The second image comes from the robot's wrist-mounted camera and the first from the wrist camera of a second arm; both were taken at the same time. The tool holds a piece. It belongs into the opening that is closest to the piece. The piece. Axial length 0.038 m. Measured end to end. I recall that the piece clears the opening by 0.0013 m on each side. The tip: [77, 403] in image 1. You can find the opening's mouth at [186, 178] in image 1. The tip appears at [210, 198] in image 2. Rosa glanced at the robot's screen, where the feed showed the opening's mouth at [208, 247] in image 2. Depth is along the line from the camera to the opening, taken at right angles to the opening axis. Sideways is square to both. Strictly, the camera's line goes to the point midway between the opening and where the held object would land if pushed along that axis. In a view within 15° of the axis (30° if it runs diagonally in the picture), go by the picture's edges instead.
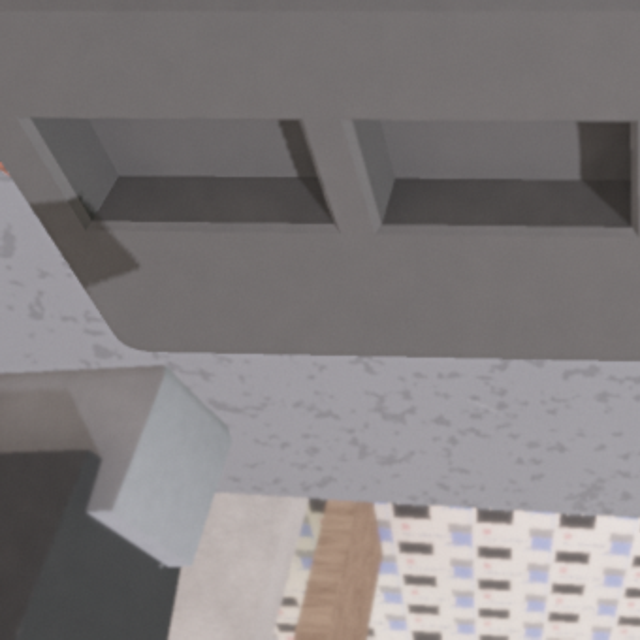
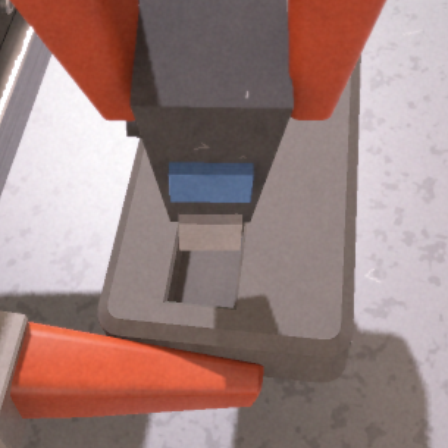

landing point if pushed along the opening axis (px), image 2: [219, 253]
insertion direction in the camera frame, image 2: [0.05, 0.60, 0.80]
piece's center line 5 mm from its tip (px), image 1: [44, 477]
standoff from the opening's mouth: 19.0 mm
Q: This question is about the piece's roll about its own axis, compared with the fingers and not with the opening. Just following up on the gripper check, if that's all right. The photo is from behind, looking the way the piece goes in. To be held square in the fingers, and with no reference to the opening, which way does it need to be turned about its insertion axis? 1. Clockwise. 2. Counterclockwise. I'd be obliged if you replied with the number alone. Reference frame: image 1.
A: 1
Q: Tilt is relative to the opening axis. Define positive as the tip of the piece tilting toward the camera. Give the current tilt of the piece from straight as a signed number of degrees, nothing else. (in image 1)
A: 4
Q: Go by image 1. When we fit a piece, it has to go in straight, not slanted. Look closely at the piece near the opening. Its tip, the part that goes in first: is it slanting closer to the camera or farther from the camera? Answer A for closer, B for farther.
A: A
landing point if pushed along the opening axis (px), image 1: [183, 196]
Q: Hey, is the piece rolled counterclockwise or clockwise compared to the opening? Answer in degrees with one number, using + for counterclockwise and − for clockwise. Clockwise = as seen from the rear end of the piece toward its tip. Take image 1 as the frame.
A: 8
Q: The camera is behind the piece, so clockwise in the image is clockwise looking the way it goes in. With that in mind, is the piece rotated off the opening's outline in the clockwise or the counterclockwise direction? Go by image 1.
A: It's rotated off in the counterclockwise direction.
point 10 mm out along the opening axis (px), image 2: [203, 220]
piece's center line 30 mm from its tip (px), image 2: [212, 76]
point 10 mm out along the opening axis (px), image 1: [135, 277]
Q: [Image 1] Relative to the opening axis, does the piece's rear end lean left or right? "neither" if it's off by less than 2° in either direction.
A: right
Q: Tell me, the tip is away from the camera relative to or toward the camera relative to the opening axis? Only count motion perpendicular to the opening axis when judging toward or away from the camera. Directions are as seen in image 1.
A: away
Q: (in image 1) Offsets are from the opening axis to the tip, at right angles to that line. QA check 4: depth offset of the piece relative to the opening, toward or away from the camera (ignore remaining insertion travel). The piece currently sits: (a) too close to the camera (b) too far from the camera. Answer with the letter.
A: b
